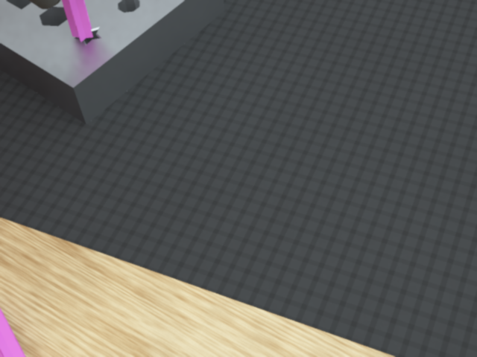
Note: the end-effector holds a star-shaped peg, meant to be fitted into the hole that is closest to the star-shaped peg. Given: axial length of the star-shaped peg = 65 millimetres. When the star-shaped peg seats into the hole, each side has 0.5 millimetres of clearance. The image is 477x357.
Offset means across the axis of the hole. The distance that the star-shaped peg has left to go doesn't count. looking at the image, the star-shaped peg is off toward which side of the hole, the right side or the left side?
the left side

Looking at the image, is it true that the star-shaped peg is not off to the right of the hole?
Yes
